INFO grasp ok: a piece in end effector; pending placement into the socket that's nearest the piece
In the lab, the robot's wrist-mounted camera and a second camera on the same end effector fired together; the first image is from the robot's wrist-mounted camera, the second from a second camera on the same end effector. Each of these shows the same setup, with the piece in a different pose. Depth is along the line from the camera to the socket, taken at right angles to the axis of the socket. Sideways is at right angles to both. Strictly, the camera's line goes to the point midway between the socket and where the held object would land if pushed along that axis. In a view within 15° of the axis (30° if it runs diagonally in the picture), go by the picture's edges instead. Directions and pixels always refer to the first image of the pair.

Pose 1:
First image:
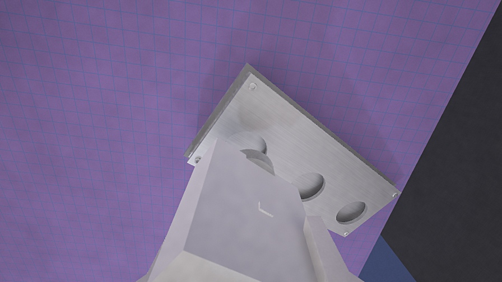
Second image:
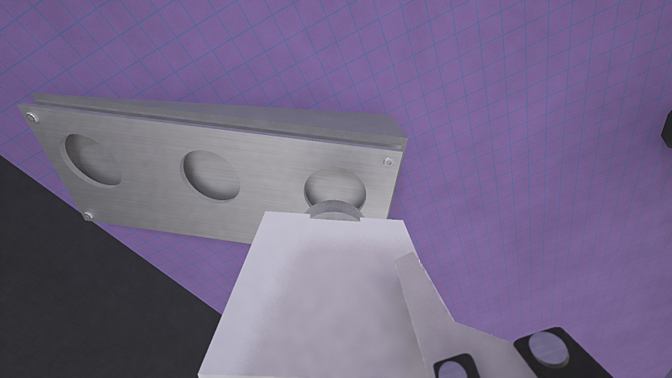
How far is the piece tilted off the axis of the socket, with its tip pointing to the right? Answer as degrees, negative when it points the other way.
8
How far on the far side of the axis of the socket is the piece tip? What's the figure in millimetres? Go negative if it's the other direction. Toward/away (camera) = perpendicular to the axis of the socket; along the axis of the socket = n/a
-2

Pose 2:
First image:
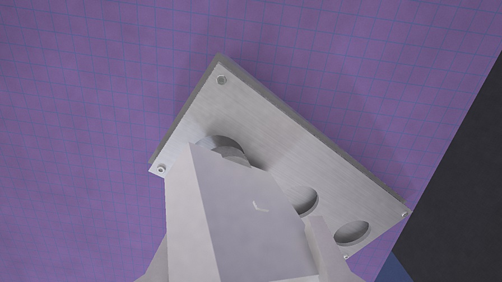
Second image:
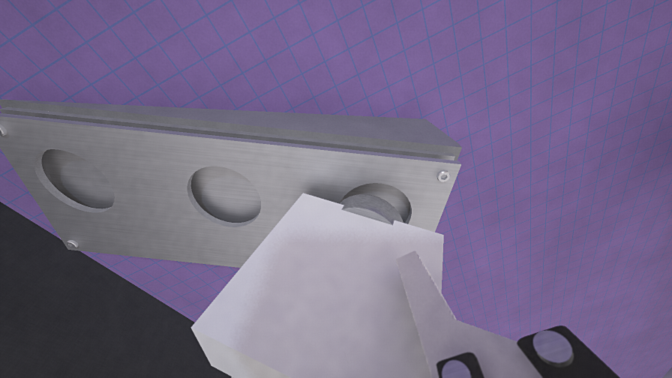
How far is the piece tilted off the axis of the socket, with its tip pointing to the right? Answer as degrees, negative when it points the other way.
-17
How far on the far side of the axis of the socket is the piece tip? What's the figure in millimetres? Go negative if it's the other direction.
1

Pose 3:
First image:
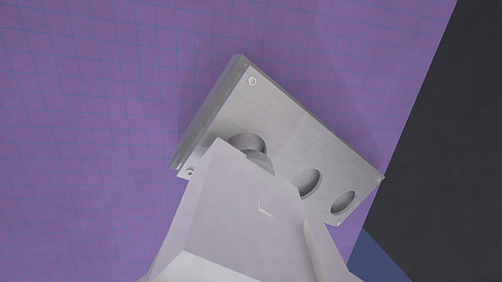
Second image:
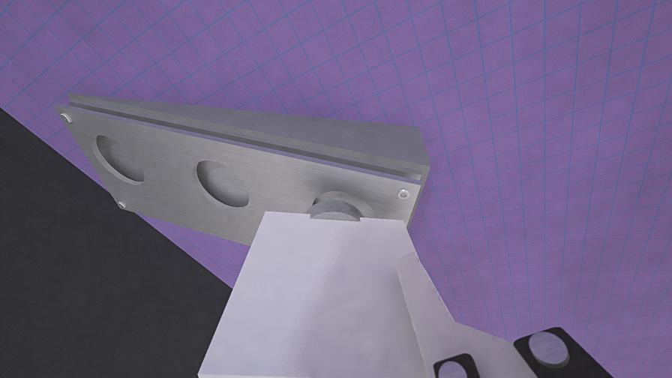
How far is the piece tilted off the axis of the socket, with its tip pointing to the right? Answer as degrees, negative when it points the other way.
17
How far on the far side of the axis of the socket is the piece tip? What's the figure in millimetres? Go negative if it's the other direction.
4

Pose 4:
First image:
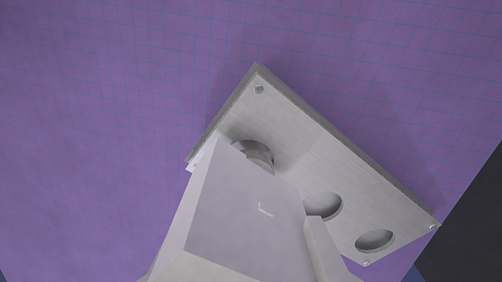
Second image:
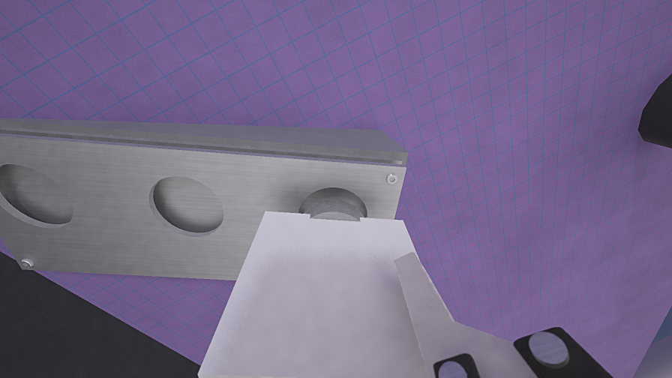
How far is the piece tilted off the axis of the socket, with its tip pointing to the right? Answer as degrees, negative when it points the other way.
0
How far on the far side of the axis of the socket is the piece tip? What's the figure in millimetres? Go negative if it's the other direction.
0
